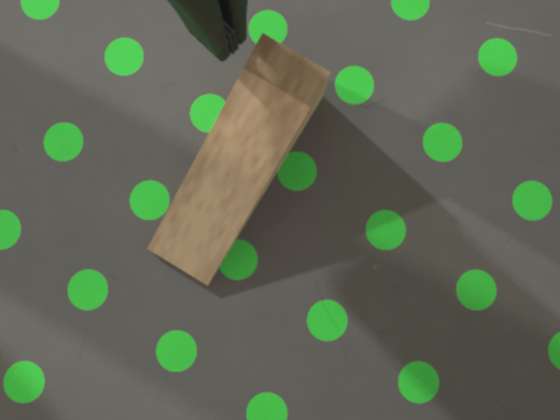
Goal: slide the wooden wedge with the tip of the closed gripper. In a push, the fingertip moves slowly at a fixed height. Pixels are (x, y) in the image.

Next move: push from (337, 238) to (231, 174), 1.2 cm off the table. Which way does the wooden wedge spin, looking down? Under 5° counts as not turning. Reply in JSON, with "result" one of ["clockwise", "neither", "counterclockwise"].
{"result": "clockwise"}
